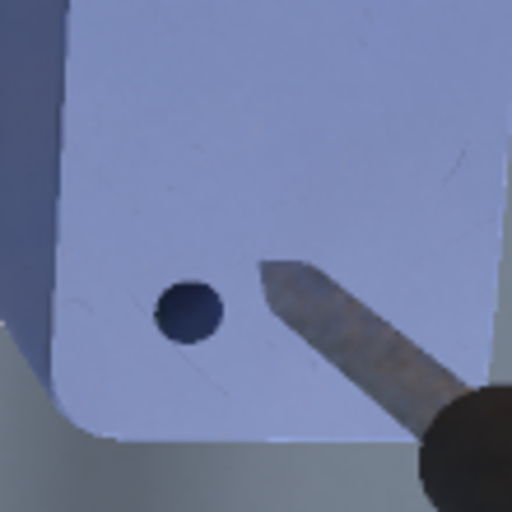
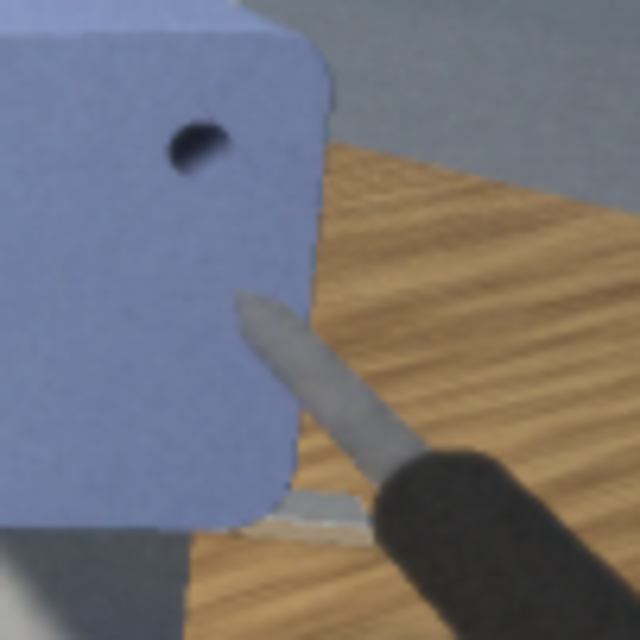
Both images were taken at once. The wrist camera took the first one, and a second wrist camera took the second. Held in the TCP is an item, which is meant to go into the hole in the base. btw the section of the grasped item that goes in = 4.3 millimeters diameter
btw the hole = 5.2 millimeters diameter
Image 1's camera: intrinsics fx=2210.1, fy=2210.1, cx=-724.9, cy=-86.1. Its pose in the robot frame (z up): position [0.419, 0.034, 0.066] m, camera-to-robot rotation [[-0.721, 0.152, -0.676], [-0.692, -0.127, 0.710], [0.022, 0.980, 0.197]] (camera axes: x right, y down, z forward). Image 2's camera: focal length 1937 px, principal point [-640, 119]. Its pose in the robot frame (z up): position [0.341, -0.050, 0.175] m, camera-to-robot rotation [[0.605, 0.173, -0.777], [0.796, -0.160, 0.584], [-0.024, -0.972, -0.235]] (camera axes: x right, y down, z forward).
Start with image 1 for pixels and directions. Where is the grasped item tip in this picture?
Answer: [262, 263]

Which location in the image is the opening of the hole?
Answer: [189, 312]

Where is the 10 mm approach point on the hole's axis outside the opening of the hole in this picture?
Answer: [233, 363]

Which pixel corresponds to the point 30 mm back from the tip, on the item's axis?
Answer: [449, 417]

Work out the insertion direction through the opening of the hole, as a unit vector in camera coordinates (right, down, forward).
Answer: [0.08, -0.20, 0.98]

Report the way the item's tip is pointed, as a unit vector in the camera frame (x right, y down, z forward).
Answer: [0.08, -0.14, 0.99]

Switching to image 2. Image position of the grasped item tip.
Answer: [237, 293]

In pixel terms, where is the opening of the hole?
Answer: [199, 150]

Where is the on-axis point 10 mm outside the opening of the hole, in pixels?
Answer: [242, 181]

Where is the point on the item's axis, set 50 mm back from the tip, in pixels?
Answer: [556, 628]

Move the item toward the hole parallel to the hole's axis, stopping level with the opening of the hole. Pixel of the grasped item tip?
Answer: [184, 246]

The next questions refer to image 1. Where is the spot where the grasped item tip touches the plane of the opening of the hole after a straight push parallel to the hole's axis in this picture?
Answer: [203, 206]

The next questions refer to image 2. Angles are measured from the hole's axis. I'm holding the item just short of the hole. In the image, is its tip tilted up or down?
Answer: Up

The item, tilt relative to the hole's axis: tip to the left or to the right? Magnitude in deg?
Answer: 0°

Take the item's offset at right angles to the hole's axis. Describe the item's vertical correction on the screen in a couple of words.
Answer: Move it up

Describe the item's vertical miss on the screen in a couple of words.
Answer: Too far down

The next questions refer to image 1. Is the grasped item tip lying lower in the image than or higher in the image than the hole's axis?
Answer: higher

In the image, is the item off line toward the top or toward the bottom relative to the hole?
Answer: Toward the top
